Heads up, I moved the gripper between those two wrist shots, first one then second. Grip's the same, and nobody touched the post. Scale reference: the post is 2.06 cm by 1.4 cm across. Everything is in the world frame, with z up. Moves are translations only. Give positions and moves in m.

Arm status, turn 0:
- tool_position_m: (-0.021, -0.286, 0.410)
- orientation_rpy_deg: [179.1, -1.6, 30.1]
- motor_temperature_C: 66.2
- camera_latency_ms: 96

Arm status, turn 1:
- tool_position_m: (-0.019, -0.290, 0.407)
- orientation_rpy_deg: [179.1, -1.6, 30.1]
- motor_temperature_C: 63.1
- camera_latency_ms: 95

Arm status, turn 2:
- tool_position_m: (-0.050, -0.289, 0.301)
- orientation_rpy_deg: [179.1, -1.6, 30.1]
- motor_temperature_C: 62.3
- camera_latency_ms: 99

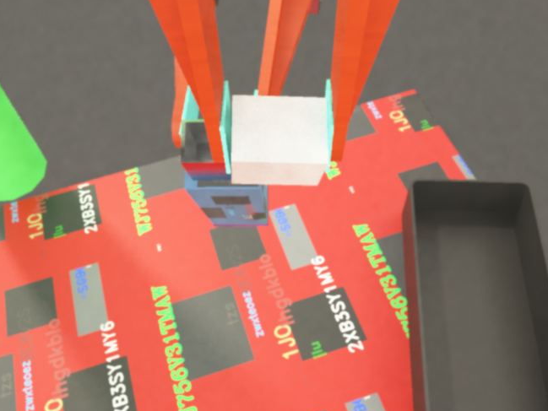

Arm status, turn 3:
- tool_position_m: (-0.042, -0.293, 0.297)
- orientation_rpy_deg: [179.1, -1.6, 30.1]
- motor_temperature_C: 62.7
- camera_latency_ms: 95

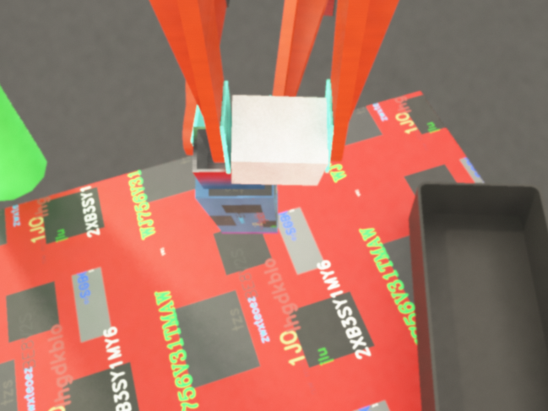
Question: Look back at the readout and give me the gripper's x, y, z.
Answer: (-0.042, -0.293, 0.297)

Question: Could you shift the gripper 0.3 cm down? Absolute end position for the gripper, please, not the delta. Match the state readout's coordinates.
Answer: (-0.042, -0.293, 0.294)
